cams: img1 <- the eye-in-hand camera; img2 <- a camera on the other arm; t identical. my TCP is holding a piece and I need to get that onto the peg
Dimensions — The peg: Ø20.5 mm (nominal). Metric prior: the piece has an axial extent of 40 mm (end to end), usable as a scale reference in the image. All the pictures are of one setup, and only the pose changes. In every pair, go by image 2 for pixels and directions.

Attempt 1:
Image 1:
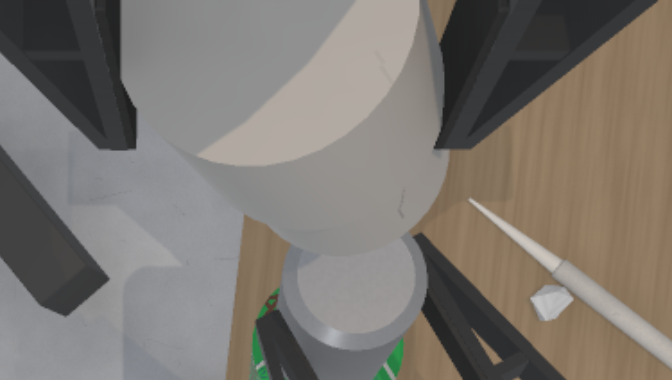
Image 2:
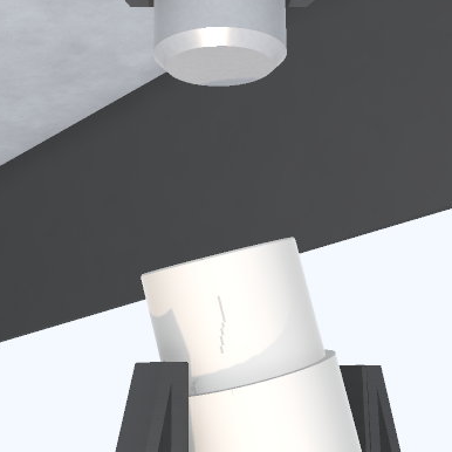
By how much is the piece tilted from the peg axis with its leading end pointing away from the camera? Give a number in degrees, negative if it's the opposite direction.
-7

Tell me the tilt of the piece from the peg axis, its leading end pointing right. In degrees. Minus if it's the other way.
-14

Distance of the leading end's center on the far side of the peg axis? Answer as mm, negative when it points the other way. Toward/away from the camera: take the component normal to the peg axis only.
9

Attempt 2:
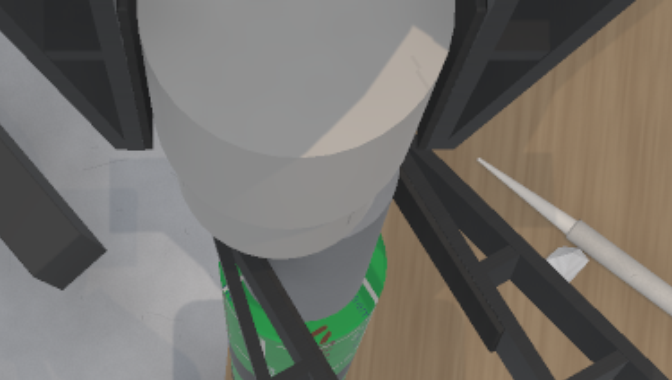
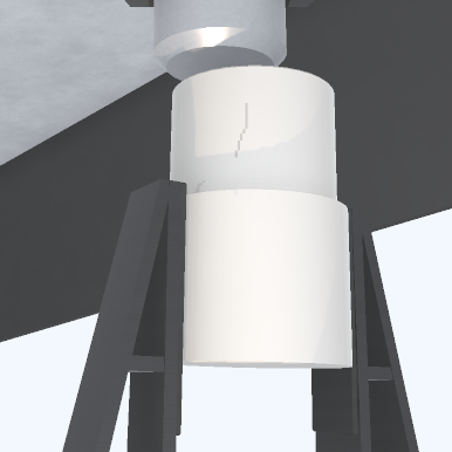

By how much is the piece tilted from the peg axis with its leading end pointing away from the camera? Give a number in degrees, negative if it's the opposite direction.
1

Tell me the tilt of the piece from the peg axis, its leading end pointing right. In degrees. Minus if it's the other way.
1

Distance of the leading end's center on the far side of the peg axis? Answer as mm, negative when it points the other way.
1

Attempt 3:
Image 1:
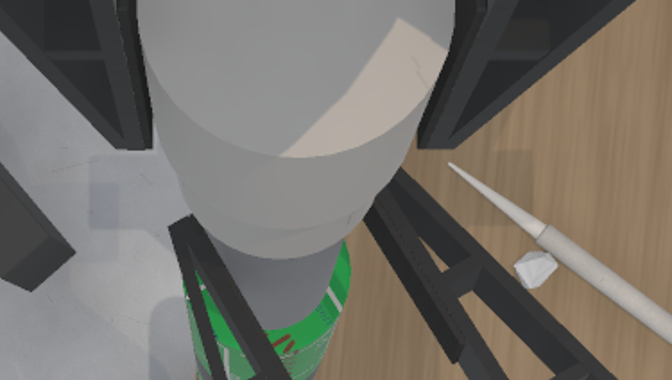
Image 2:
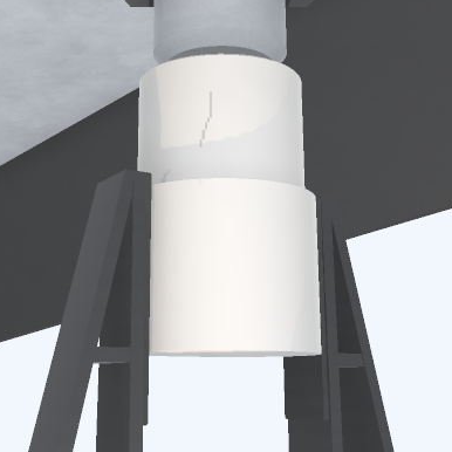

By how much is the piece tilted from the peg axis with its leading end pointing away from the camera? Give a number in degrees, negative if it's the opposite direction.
0

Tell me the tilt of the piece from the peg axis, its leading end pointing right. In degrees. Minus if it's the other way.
0

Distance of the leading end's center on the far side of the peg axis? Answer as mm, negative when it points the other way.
0

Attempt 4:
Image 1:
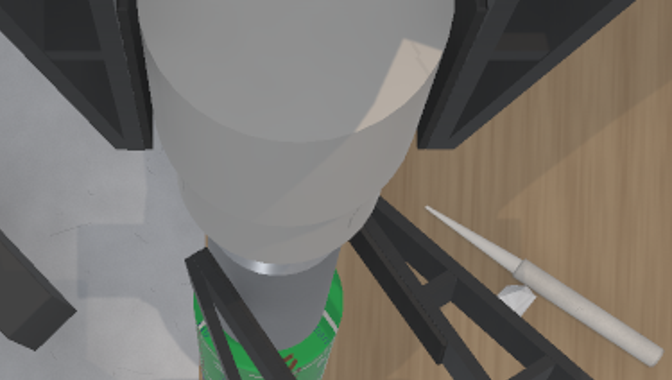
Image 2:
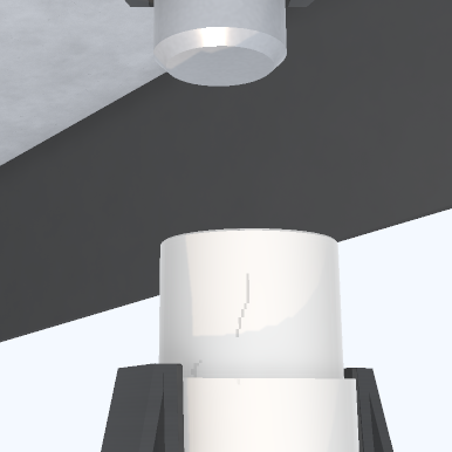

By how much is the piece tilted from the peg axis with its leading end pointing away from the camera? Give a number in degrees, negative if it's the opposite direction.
0

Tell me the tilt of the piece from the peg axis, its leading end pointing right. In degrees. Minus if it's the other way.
0

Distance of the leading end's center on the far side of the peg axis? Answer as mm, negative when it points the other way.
-4

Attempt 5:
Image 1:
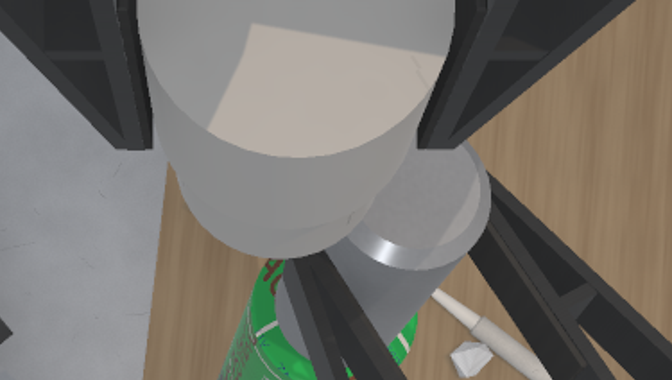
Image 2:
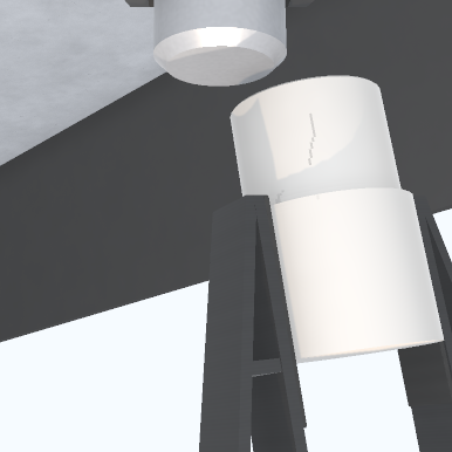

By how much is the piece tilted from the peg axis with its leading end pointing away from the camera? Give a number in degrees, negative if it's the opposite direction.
1

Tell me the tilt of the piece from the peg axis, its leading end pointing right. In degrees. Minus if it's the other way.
-8

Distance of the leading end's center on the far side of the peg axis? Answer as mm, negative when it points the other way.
11

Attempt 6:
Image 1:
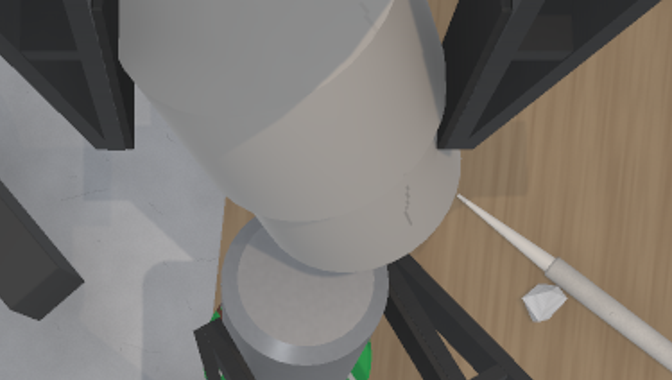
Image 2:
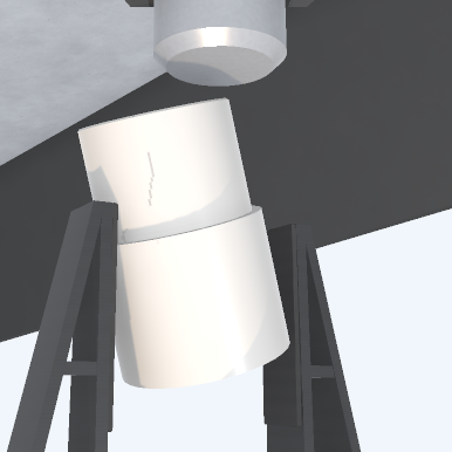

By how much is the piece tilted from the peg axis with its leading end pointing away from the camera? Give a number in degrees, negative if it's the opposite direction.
-17

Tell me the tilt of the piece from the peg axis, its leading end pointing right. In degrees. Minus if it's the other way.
-12

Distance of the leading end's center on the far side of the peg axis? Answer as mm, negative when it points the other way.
7
